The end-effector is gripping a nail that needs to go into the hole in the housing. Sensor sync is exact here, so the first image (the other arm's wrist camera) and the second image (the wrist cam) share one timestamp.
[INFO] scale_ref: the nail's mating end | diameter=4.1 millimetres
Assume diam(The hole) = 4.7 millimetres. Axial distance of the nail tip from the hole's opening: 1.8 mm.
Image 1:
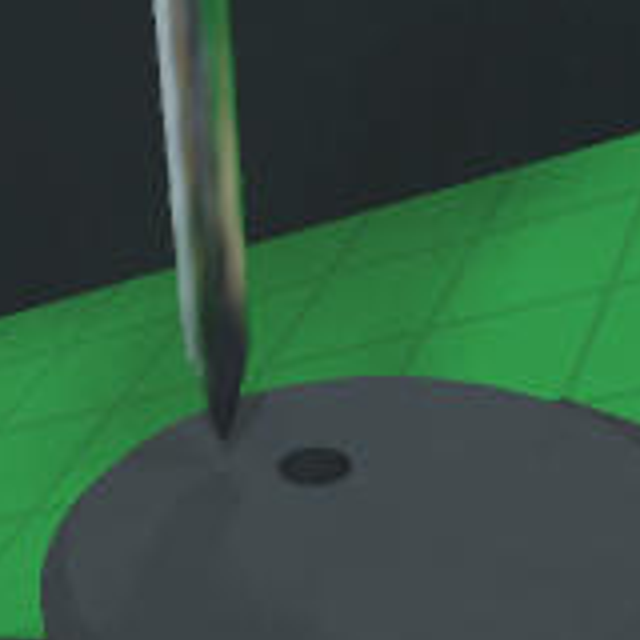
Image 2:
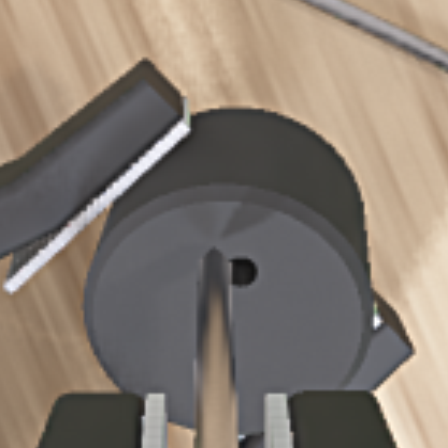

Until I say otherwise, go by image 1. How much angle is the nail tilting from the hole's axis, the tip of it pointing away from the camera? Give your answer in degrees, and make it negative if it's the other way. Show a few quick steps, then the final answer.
If it were straight, the nail would be seen about 59° from end-on
It's seen about 66° from end-on
Its rear end leans 66 - 59 = 7° away from the camera, so its tip points toward the camera
Final answer: -7

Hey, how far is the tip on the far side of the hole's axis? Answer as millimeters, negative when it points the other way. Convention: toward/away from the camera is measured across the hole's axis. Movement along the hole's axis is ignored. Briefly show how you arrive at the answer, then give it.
Image 1: tip at (224, 438), hole at (314, 466)
Image 2: tip at (213, 249), hole at (240, 272)
Let g be the gap along the axis, d the offset away from image 1's camera, and s the offset to the right in image 1
s ≈ -5.5 mm
In image 1 it looks 1.9 mm out along the axis: 0.85 g + 0.53 d + 0.02 s = 1.9
In image 2 it looks -2.6 mm out along the axis: 0.48 g - 0.7 d + 0.53 s = -2.6
Solving: g = 1.9 mm, d = 0.8 mm
Final answer: 0.8
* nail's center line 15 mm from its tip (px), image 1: (206, 201)
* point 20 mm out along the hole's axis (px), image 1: (304, 162)
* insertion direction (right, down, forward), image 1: [0.00, 0.86, 0.52]
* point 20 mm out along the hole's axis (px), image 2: (232, 350)
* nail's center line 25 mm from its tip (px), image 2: (214, 330)
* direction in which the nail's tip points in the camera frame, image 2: [-0.01, -0.35, 0.94]
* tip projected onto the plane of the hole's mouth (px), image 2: (214, 242)
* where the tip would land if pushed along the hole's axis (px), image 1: (226, 463)

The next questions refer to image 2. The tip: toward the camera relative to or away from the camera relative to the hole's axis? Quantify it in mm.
3.9 mm toward

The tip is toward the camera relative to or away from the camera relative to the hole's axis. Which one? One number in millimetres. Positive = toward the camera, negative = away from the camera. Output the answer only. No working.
3.9
